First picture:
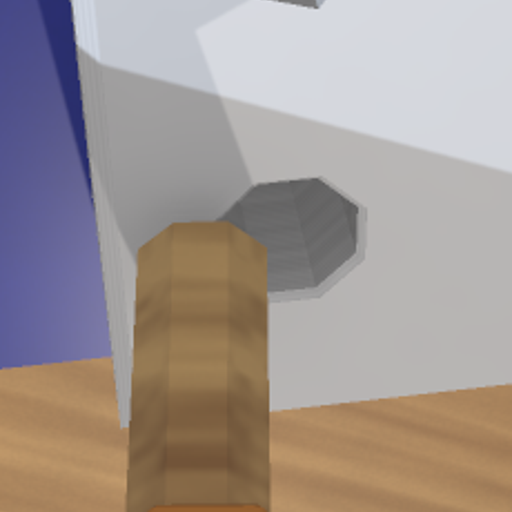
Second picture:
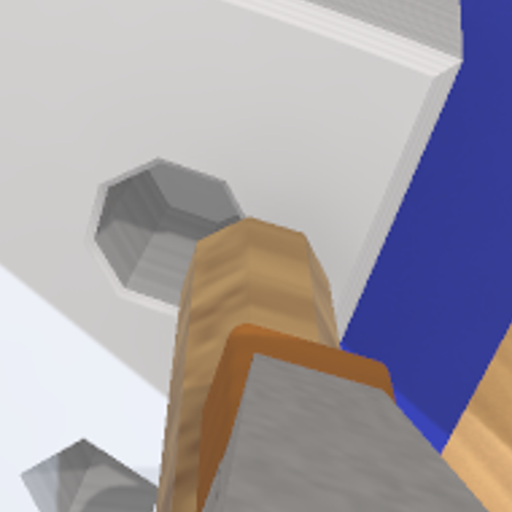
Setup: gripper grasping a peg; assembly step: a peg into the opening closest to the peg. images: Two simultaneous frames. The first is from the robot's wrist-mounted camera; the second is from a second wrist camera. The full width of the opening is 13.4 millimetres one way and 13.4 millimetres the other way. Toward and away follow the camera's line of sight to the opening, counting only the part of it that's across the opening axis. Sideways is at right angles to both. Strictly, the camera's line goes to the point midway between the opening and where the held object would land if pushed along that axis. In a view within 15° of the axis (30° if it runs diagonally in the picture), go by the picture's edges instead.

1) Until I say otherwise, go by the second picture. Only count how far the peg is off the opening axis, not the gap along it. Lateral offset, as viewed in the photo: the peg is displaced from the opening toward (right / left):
Right

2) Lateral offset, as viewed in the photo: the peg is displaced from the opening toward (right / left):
Right

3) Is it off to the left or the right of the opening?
right

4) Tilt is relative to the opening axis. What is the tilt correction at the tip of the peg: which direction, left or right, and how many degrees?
Right, 7°

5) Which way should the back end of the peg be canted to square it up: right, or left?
It should be canted left.

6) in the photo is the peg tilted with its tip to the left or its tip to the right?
left

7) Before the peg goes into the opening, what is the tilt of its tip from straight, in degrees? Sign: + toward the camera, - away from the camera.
-8°

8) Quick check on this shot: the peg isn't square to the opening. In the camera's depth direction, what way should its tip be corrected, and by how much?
Toward the camera, 8°
